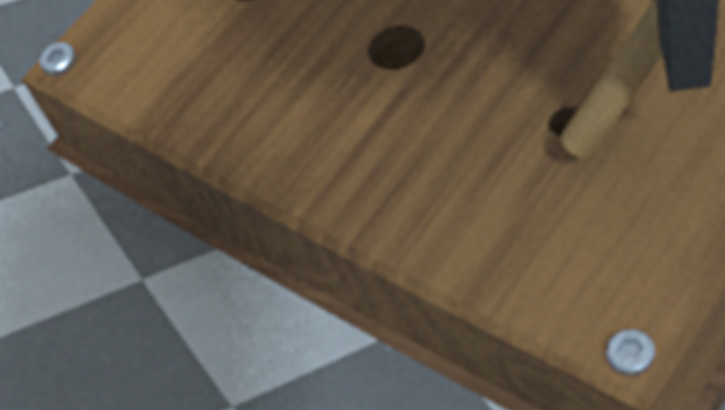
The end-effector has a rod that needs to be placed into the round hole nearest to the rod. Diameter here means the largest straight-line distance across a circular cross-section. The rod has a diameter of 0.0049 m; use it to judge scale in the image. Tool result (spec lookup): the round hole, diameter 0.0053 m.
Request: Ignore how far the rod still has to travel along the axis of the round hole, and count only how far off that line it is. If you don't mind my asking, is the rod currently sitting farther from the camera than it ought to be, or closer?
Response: closer
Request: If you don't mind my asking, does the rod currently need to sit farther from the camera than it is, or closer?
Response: farther
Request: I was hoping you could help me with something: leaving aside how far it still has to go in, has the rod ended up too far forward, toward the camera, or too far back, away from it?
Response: forward
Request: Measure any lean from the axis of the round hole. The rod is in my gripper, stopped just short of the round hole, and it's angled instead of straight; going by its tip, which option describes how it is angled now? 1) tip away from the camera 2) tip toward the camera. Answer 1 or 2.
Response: 2
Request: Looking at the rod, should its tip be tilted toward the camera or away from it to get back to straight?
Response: away
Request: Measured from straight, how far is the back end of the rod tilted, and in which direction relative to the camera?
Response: 5°, away from the camera
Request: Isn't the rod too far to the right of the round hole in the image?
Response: Yes
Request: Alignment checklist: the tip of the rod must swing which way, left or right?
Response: right
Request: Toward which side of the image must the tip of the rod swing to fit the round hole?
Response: Right
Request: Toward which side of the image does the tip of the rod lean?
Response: Left
